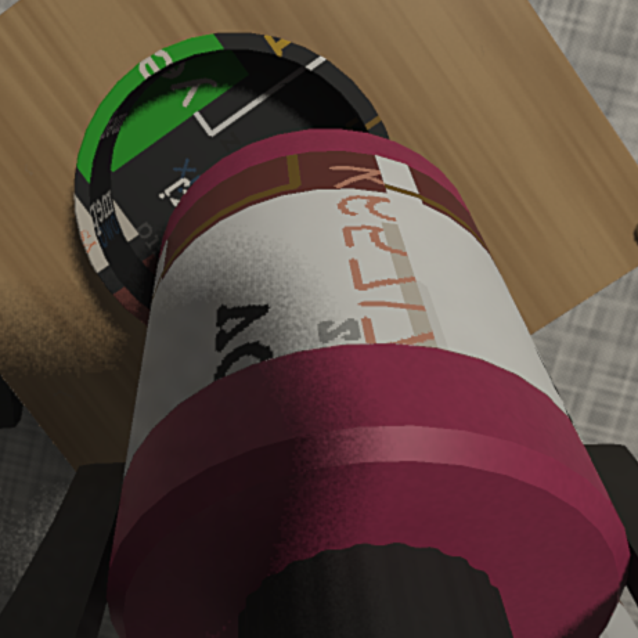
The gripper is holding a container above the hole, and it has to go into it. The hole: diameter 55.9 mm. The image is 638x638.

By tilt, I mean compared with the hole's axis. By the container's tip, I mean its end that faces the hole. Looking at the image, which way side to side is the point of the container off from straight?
Left
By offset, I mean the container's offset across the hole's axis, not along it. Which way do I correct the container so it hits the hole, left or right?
left
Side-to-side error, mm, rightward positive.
15.0 mm
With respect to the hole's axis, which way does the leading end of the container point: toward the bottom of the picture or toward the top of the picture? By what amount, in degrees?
22 deg up
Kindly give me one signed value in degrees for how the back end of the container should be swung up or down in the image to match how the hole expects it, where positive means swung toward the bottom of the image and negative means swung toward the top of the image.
-22°
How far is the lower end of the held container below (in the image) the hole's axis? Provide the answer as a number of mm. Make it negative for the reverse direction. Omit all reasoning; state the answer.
+9.2
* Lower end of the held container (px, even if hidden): (316, 260)
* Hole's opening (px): (235, 197)
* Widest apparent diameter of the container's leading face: 288 px
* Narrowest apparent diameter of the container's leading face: 227 px
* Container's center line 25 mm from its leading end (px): (332, 368)
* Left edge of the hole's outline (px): (89, 196)
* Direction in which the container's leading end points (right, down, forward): [-0.02, -0.48, 0.88]
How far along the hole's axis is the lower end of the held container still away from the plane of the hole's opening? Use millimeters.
Can't tell exactly when looking along the axis: roughly 0 to 12 mm. A look from the side would help.
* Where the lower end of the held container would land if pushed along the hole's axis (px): (314, 245)
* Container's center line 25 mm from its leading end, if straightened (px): (324, 311)
